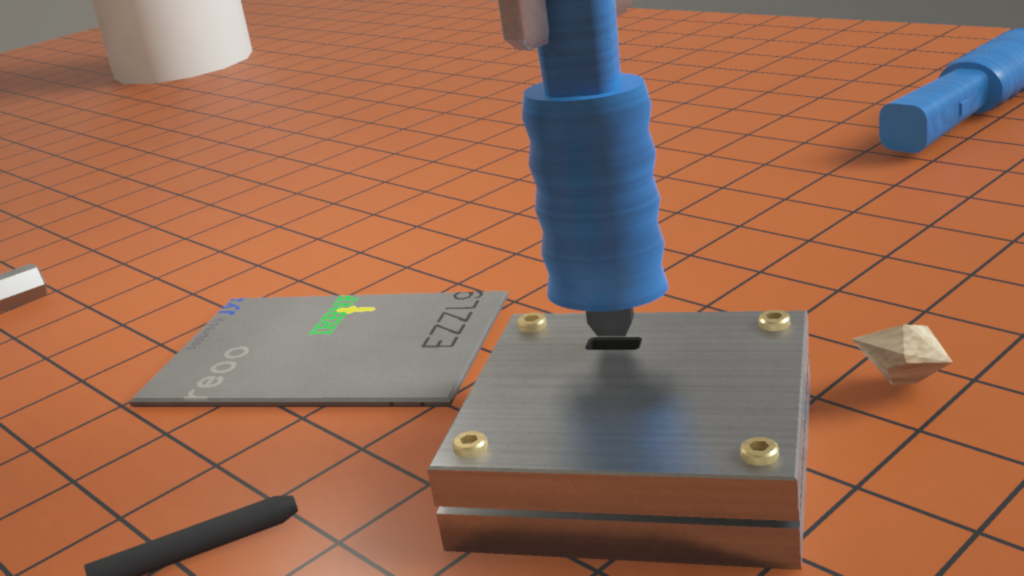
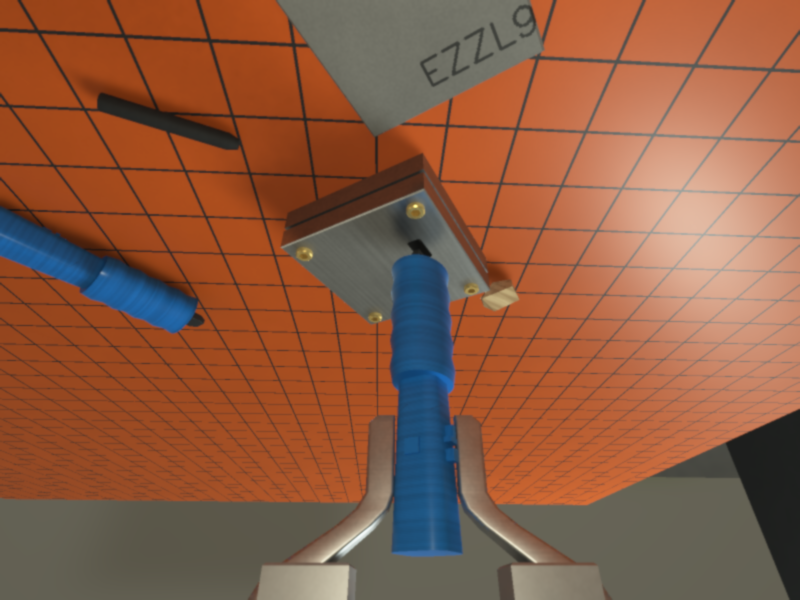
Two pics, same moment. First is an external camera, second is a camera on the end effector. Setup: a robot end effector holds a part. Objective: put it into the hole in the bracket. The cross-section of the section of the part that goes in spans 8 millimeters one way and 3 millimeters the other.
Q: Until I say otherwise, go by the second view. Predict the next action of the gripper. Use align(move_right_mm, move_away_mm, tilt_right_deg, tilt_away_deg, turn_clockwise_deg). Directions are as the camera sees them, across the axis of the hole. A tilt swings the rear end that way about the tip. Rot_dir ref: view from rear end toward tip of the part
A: align(0.1, 0.0, 0, 0, 0)
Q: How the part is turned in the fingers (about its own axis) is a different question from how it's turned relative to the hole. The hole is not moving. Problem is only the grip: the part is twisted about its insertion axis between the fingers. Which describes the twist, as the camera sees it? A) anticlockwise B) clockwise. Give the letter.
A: A
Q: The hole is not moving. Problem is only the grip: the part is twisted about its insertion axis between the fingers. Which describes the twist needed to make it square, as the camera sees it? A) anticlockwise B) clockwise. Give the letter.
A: B
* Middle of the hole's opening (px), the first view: [613, 343]
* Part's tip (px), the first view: [612, 333]
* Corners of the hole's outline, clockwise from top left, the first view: [590, 338], [640, 337], [637, 349], [586, 349]
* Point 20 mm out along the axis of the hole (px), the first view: [601, 240]
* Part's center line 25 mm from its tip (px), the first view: [596, 202]
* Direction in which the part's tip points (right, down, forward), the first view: [0.14, 0.90, 0.41]
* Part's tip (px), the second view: [419, 254]
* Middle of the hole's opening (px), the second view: [419, 249]
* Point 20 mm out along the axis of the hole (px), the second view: [421, 300]
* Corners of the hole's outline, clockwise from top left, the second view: [407, 243], [419, 239], [431, 255], [420, 259]
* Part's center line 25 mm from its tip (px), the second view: [421, 320]
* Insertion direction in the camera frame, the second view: [0.00, -0.82, 0.57]
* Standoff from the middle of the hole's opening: 2 mm
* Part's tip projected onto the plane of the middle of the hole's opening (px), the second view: [419, 249]
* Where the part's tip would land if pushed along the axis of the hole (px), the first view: [613, 343]
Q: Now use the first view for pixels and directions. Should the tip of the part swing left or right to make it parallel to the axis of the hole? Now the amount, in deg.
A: 0 degrees
